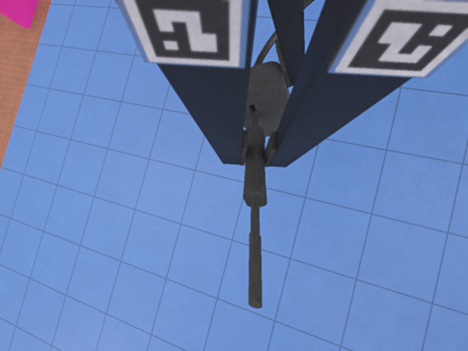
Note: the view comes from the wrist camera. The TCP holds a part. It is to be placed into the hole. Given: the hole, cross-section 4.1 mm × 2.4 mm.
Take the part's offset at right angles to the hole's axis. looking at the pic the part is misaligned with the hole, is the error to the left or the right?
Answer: to the right

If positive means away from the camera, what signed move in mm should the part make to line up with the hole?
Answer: -3.0 mm

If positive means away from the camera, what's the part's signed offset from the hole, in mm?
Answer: +3.0 mm

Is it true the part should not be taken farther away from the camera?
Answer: Yes
